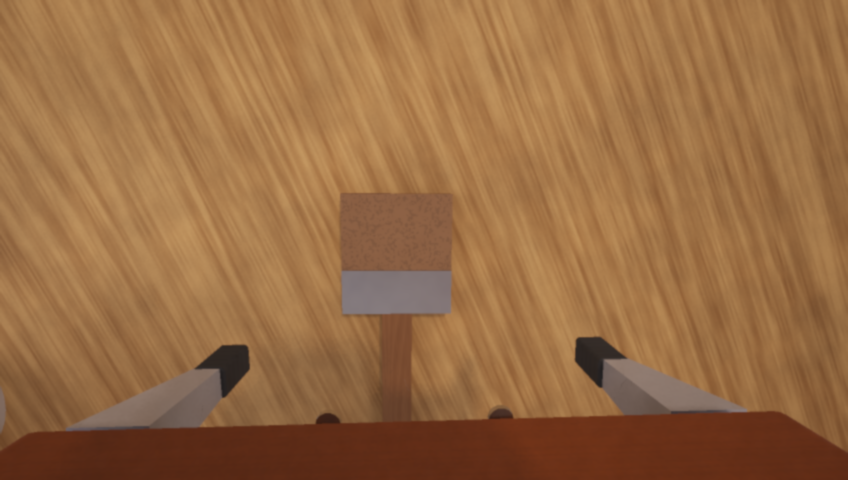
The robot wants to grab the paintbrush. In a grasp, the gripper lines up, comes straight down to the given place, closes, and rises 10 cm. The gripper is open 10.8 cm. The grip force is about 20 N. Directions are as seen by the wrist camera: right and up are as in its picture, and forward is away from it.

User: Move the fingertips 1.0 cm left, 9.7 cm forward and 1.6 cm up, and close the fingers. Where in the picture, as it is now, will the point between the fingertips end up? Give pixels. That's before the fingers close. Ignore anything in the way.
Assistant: [401, 277]

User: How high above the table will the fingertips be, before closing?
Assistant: 1.6 cm

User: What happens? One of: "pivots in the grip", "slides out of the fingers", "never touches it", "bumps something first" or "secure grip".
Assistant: never touches it

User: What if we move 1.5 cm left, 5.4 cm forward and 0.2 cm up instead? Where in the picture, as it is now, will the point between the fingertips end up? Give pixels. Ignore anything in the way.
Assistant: [385, 316]

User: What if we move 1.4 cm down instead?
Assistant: [414, 394]

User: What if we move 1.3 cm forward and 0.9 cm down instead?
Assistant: [415, 368]

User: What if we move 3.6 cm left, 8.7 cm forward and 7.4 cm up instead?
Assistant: [352, 175]

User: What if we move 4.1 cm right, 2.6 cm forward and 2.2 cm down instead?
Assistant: [517, 389]

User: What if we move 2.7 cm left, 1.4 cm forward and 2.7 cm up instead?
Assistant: [341, 268]
